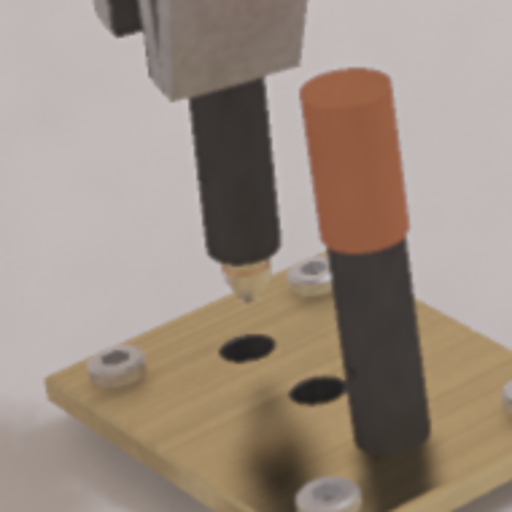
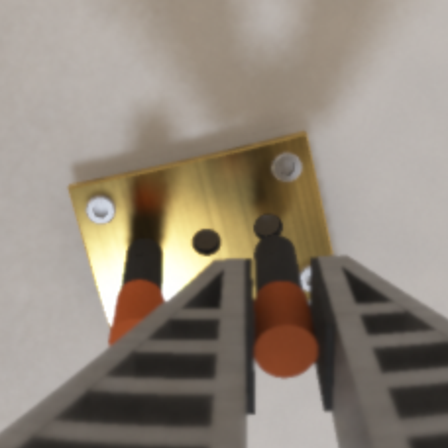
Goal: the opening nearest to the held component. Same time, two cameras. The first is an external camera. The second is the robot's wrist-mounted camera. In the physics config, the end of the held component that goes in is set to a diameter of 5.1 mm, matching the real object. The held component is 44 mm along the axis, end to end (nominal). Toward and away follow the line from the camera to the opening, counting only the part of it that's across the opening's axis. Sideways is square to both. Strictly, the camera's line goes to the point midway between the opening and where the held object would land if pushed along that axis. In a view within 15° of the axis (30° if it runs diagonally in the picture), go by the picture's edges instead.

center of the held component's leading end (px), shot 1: (249, 296)
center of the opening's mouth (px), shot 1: (247, 348)
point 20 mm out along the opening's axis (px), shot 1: (220, 178)
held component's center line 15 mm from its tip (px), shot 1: (236, 173)
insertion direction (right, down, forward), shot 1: [0.04, 0.90, 0.43]
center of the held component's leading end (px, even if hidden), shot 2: (273, 242)
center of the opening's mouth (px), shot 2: (268, 227)
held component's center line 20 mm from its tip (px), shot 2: (278, 282)
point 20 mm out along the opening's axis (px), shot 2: (283, 263)
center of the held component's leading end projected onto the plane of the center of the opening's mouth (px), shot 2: (269, 232)
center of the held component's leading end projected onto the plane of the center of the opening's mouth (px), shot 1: (257, 344)

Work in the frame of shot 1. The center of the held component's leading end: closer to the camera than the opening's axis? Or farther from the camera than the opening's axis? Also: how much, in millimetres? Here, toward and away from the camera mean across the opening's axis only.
1 mm farther

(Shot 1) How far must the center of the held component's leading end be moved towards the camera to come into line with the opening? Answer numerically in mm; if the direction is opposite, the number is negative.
1

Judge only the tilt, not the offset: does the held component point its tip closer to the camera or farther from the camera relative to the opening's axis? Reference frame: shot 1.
farther

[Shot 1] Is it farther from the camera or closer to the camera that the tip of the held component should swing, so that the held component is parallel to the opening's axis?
closer

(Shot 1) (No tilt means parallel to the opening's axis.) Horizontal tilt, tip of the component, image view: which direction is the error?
Left

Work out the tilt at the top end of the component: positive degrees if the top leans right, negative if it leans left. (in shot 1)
+2°

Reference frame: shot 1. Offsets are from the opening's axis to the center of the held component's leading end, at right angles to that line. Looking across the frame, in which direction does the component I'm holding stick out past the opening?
To the right.
